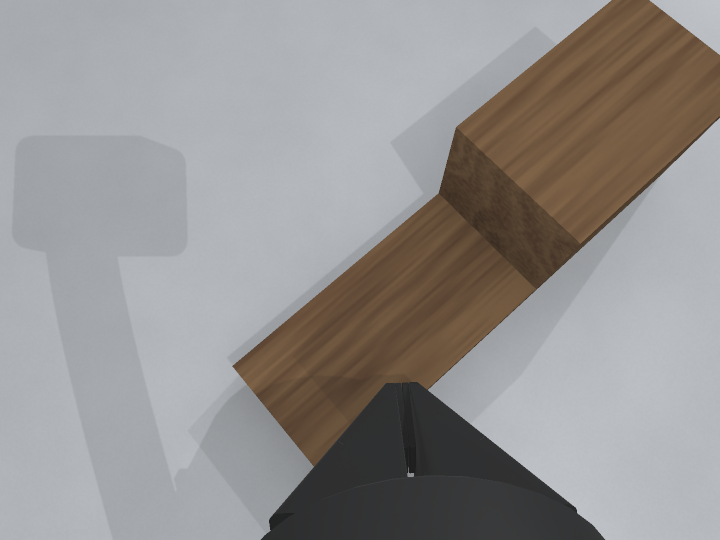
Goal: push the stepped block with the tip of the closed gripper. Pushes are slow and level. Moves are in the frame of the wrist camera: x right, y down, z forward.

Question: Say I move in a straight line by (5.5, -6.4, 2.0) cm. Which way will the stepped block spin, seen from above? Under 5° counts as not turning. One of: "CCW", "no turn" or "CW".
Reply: CCW
